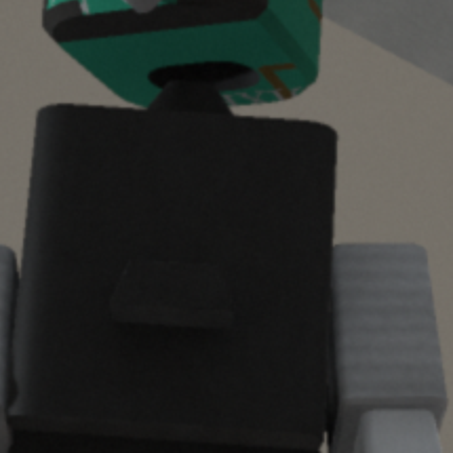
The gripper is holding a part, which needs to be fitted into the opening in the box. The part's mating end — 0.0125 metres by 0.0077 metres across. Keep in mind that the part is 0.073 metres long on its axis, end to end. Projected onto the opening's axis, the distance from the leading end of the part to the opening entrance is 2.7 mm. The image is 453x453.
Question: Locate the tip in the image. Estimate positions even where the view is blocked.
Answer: [191, 87]
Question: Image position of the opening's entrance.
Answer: [203, 77]
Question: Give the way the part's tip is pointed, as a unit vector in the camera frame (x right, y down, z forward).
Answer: [0.07, -0.96, 0.26]
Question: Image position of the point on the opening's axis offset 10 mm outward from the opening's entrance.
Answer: [196, 163]
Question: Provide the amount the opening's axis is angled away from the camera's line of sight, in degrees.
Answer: 66.8°
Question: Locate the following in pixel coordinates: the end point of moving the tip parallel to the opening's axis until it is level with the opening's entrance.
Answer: [193, 64]
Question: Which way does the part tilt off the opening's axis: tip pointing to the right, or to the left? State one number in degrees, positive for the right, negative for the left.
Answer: -0.4
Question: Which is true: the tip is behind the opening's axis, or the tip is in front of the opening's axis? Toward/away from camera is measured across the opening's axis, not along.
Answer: In front
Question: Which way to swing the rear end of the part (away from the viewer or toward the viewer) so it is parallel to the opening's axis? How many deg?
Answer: Away, 1.4°
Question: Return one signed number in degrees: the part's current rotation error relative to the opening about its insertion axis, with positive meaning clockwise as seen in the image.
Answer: 24.3
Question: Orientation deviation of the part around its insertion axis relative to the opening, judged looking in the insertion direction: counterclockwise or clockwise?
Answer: clockwise
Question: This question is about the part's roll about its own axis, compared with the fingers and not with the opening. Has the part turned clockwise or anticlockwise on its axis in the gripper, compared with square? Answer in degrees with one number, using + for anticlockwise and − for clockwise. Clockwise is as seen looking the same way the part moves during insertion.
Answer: 0.0
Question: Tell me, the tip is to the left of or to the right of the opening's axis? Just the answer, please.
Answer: Left
